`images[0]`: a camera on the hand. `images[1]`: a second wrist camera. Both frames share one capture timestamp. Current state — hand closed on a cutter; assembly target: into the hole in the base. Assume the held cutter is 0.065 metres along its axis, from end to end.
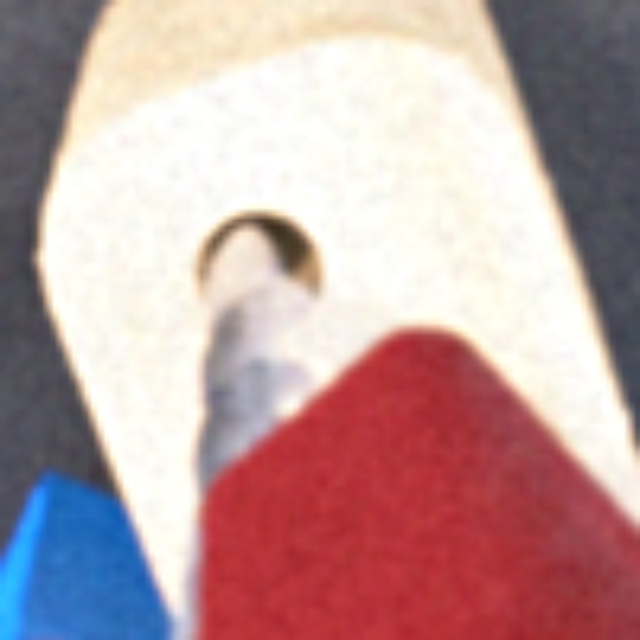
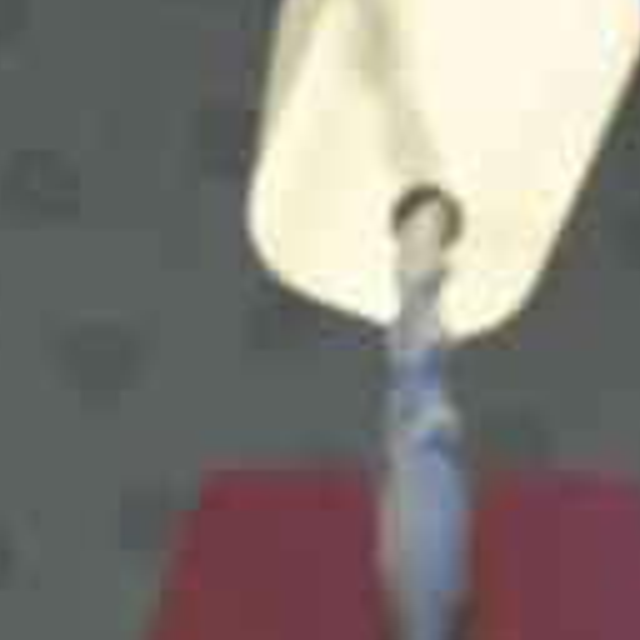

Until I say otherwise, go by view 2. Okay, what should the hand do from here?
It's lined up and straight, so slide it straight in.
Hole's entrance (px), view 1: (259, 272)
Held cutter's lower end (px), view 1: (259, 278)
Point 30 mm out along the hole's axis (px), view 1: (253, 490)
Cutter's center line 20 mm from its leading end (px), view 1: (255, 416)
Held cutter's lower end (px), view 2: (426, 226)
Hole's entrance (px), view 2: (426, 220)
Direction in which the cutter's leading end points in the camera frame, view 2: [0.03, -0.45, 0.89]
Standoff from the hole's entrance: 1 mm
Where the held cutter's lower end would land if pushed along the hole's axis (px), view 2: (426, 220)
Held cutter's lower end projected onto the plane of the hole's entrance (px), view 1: (260, 272)
